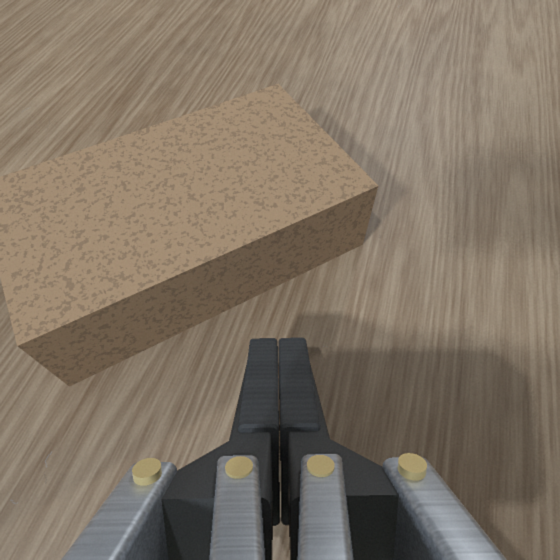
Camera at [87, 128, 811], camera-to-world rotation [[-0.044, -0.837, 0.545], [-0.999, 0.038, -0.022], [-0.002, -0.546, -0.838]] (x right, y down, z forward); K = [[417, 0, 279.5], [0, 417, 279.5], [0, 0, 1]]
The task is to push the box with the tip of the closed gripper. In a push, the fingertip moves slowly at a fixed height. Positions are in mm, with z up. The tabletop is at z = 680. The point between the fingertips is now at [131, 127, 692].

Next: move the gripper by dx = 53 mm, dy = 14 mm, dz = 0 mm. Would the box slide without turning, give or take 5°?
No.
